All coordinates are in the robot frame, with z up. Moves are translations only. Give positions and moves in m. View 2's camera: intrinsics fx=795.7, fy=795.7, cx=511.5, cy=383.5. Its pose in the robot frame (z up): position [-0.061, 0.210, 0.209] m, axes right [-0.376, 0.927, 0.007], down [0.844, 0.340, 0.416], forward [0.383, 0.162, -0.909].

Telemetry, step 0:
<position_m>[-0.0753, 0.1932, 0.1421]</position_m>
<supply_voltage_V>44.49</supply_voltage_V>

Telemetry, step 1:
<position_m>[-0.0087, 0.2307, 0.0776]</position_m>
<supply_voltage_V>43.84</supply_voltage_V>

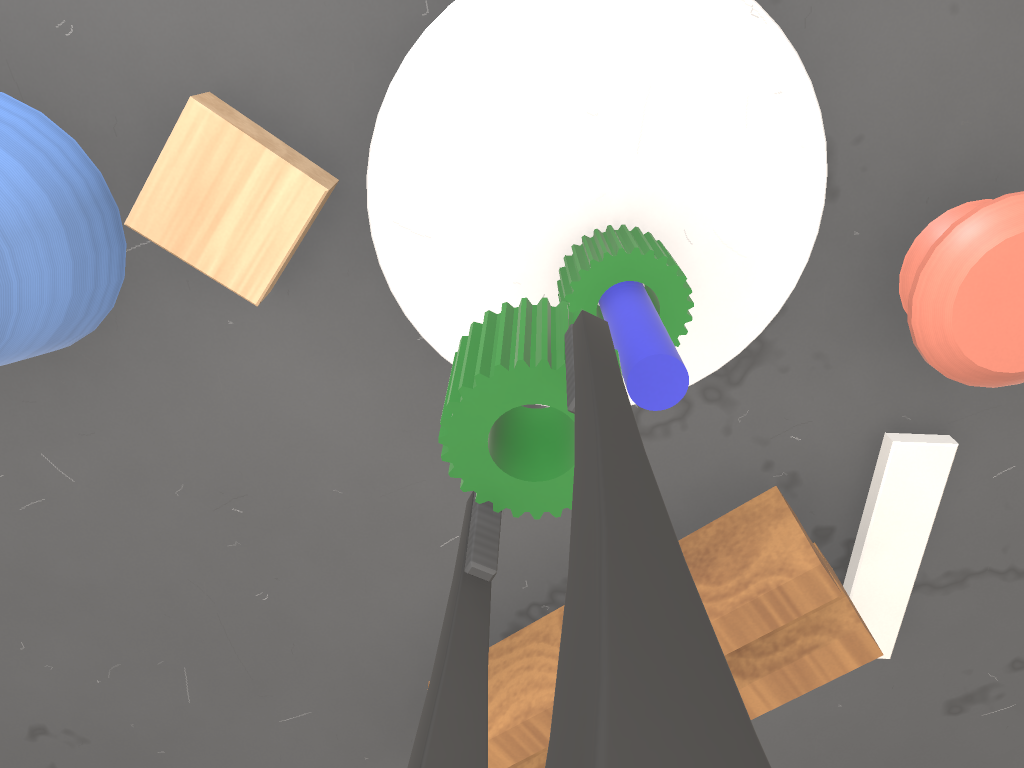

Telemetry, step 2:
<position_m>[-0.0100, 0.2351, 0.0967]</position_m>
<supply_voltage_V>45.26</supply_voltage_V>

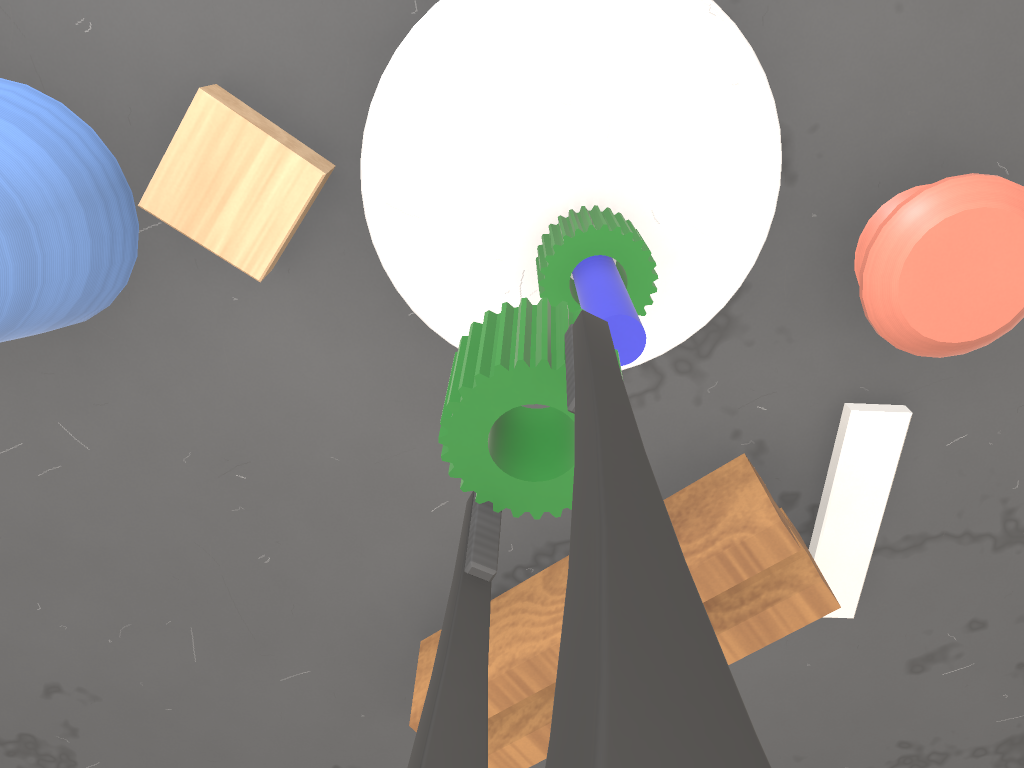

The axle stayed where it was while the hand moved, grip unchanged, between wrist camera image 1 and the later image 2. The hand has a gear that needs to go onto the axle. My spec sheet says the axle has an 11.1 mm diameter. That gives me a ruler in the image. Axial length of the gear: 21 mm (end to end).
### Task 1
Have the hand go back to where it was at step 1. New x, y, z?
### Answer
[-0.0087, 0.2307, 0.0776]
